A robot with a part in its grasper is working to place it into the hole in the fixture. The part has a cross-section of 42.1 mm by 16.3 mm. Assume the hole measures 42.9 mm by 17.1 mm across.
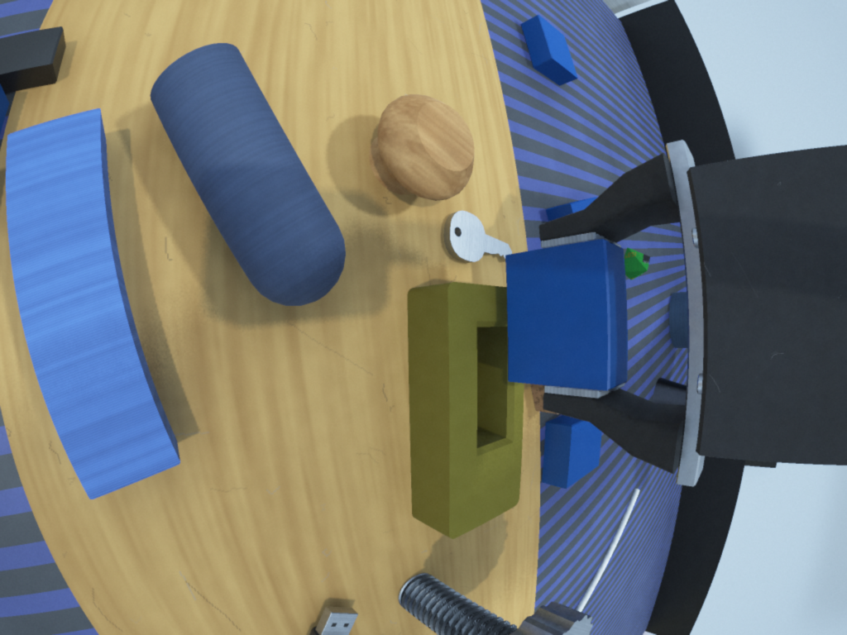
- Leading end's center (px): x=520, y=318
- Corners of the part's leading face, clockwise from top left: x=505, y=257, x=530, y=262, x=532, y=374, x=507, y=379
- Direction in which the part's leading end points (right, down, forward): [-0.64, 0.03, 0.77]
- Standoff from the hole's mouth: 7.7 mm
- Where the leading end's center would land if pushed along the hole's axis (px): x=503, y=318
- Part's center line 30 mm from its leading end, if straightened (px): x=599, y=315

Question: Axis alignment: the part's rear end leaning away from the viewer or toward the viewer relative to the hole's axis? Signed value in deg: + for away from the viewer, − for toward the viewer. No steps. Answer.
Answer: 0.1

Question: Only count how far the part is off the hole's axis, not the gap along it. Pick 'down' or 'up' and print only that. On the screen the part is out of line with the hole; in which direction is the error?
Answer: up

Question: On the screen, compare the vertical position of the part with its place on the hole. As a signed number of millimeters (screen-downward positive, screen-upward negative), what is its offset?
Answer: -24.5 mm

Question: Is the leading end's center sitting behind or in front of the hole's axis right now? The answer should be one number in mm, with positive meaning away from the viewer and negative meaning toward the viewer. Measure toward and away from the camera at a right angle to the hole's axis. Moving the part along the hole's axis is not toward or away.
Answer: 1.5

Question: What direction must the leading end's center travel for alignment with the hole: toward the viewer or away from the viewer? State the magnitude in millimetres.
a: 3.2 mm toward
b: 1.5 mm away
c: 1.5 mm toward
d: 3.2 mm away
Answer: c

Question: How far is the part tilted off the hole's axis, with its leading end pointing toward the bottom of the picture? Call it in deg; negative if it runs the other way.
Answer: 0.1

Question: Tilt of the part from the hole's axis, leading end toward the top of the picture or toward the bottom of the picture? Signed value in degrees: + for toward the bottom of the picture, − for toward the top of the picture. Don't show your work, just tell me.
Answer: 0.1
